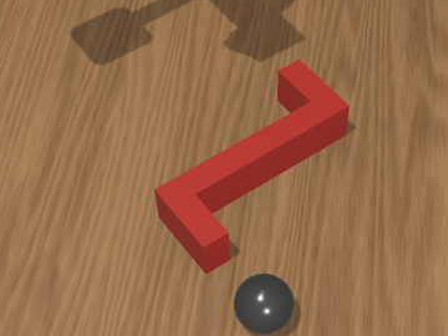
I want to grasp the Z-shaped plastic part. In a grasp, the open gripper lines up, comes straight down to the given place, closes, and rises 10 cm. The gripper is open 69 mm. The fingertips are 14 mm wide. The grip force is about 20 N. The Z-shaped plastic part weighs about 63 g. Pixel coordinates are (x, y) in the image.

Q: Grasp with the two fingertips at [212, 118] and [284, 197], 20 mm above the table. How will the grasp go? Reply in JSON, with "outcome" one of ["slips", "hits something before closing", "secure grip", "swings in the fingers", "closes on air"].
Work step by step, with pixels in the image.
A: Way in: clear.
The fingers overlap it by 6 mm from their tips.
Width at the pads: 15 mm
Once gripped, the pads press on it head-on.
Weight: about 63 g
Center of mass: [255, 160], 5 mm horizontally from the middle of where it's gripped
The pads can hold that.
Answer: {"outcome": "secure grip"}
